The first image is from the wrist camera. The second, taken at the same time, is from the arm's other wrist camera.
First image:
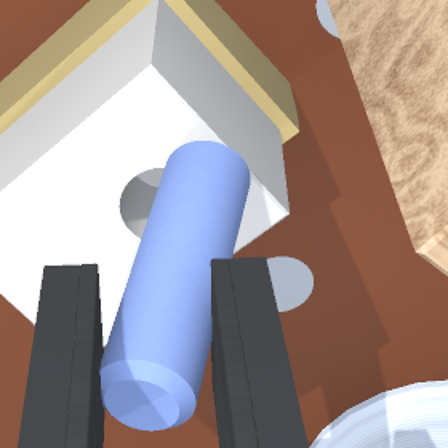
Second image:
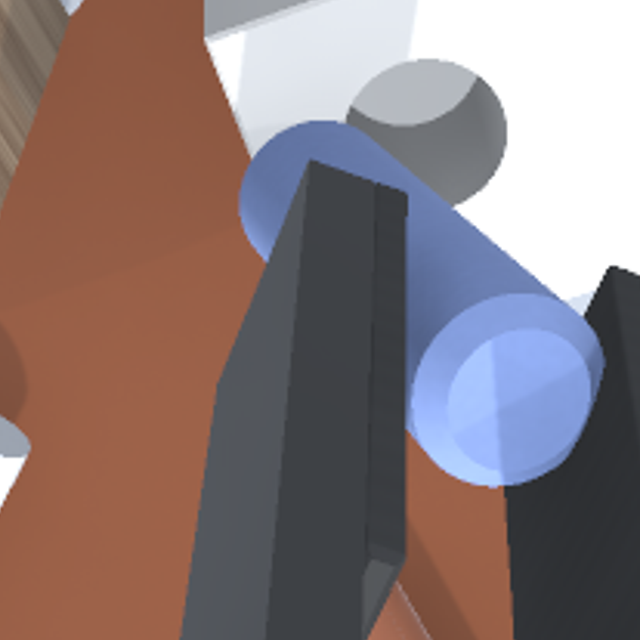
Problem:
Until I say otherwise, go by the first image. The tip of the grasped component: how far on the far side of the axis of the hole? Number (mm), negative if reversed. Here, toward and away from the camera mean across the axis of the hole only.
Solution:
-6.9

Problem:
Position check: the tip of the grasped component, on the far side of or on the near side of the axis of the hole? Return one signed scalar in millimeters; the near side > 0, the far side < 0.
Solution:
6.9

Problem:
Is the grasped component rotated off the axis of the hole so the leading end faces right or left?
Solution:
right

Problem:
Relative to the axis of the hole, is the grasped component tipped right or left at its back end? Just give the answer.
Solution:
left

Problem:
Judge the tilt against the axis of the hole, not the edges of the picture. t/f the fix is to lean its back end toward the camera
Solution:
true

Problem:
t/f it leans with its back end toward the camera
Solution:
false

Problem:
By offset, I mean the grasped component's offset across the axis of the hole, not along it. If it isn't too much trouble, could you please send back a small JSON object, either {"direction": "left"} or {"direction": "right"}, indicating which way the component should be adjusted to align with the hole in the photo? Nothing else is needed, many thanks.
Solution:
{"direction": "left"}
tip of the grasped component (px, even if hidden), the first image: [209, 168]
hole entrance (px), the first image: [162, 206]
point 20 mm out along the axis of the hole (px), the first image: [157, 279]
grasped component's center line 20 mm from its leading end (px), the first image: [182, 264]
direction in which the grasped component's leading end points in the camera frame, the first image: [0.25, -0.71, 0.66]
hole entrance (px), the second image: [425, 137]
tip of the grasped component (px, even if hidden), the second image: [311, 192]
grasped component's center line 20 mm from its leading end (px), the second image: [391, 272]
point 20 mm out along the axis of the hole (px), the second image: [451, 250]
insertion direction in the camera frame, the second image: [-0.04, -0.47, 0.88]
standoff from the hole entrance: 1.3 mm
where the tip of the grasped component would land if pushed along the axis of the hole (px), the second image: [310, 185]
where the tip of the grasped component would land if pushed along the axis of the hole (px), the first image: [209, 164]
